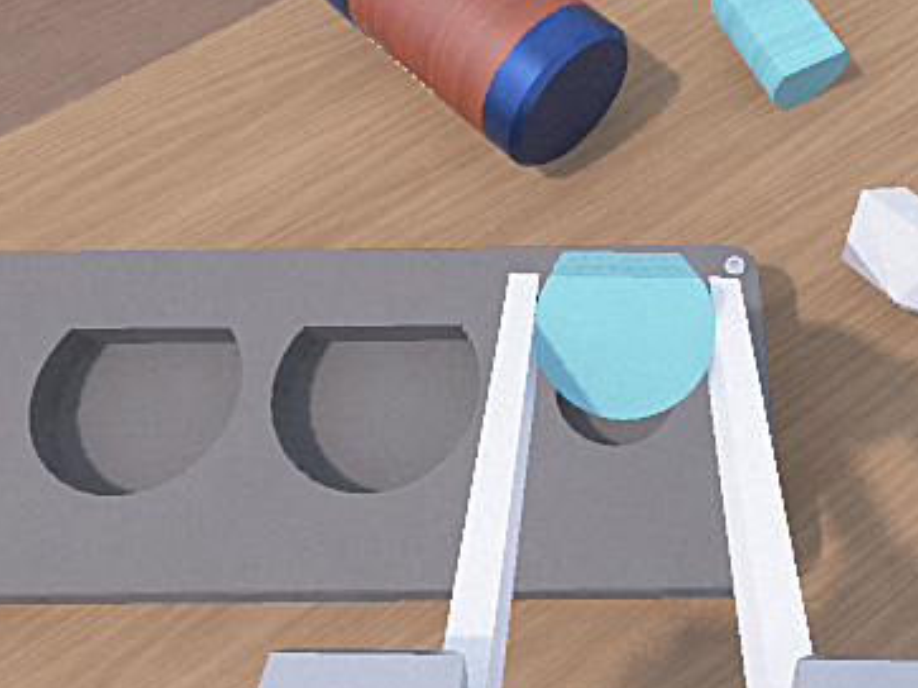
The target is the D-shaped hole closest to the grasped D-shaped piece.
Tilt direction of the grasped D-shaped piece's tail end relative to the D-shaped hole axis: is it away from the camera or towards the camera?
Towards
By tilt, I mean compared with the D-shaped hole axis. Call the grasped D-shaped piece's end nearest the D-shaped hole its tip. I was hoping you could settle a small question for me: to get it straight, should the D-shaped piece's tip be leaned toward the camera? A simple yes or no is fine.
Yes
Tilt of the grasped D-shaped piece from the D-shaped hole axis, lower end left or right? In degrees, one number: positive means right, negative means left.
0
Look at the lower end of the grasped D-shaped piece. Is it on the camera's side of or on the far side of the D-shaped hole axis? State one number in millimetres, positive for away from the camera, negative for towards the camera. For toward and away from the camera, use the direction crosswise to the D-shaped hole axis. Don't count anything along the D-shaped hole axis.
0
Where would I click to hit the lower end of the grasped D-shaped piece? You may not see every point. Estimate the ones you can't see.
(620, 292)
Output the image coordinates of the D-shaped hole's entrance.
(615, 384)
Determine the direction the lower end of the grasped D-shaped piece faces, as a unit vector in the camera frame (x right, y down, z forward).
[-0.01, -0.06, 1.00]
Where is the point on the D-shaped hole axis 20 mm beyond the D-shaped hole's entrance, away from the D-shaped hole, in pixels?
(614, 353)
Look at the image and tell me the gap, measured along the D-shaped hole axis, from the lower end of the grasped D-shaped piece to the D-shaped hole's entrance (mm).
48 mm
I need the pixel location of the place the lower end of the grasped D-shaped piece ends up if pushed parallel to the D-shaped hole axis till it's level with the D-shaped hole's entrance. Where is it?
(621, 383)
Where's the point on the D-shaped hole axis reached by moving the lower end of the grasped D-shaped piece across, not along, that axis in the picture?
(613, 293)
